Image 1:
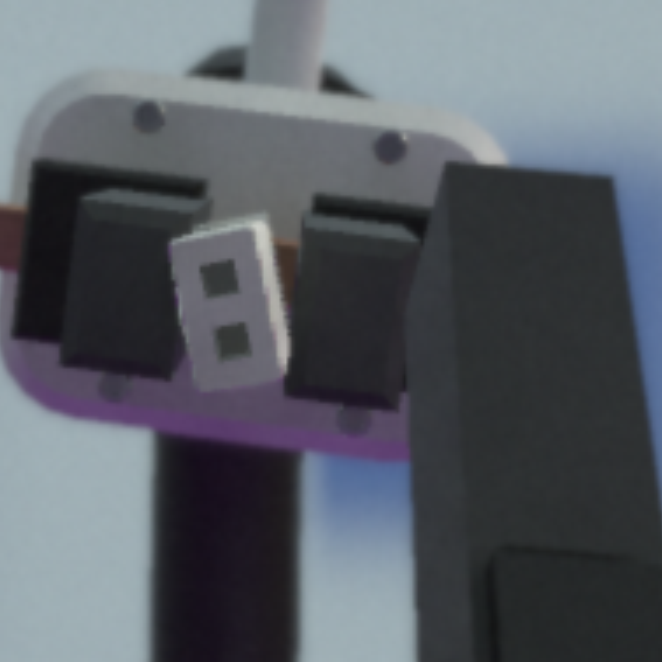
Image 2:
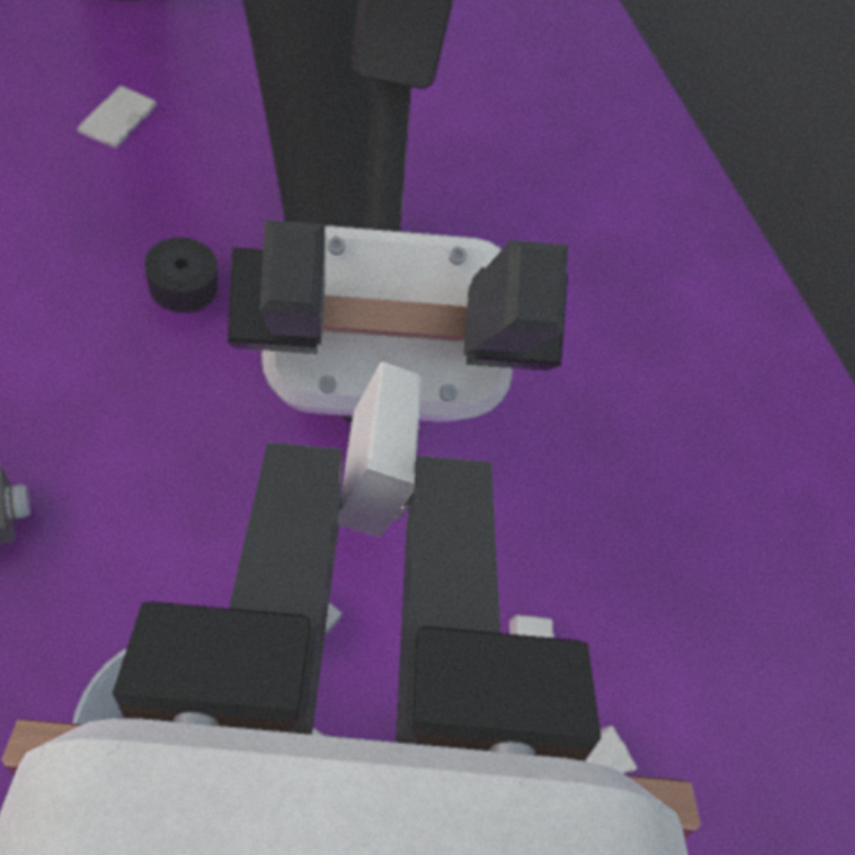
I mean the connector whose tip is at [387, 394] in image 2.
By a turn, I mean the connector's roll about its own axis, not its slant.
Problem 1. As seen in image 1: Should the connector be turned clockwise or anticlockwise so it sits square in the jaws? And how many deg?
18.4 deg clockwise
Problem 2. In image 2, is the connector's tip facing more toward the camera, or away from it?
away
